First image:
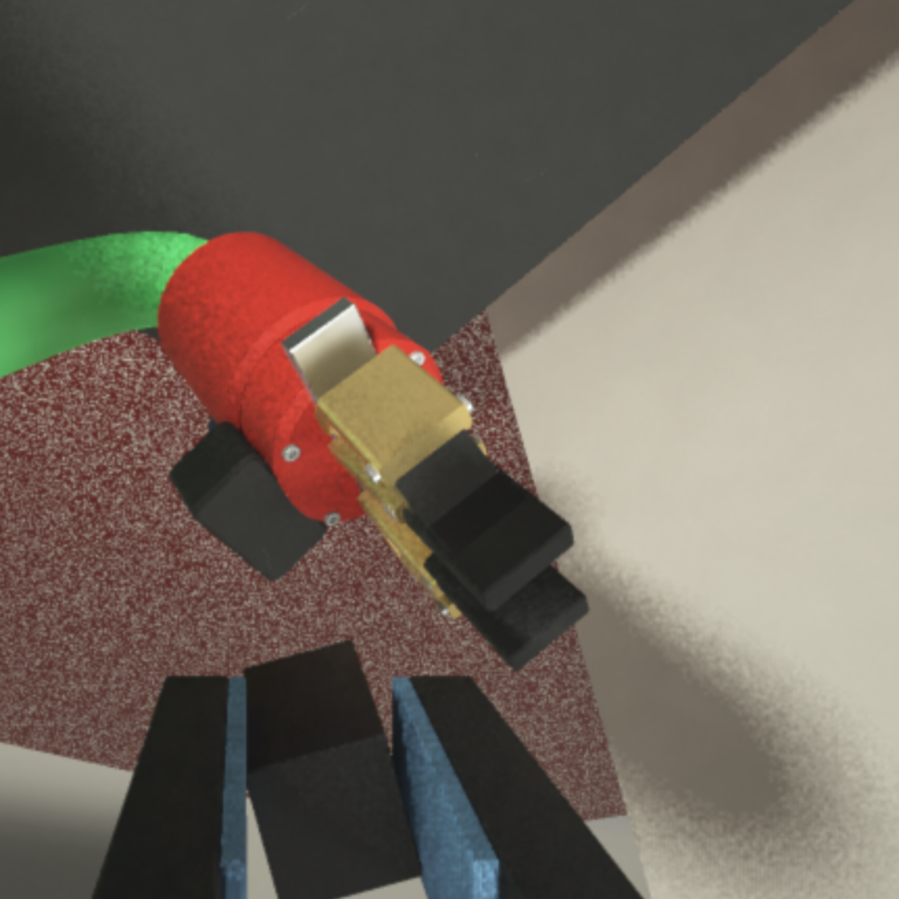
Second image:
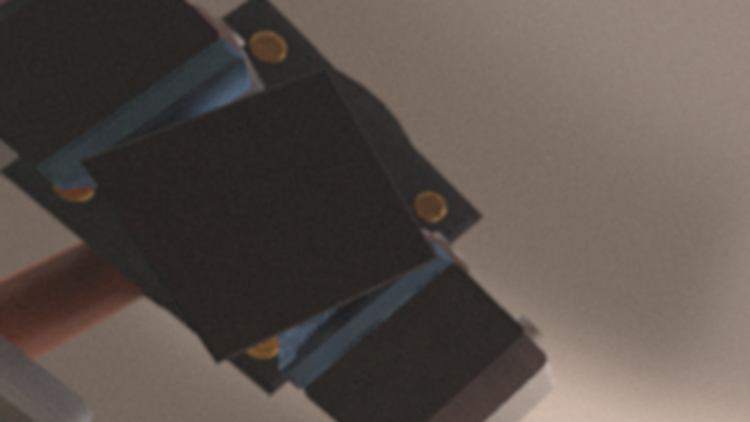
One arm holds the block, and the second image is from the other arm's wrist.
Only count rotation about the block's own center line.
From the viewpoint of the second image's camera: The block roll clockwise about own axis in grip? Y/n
yes
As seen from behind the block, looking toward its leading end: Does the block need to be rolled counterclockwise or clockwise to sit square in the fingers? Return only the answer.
clockwise
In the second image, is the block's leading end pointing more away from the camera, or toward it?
toward
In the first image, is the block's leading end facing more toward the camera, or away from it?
away
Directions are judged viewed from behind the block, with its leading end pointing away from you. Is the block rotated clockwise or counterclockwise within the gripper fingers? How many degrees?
15° counterclockwise
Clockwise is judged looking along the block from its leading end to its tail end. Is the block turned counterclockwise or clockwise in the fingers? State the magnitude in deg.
15° clockwise
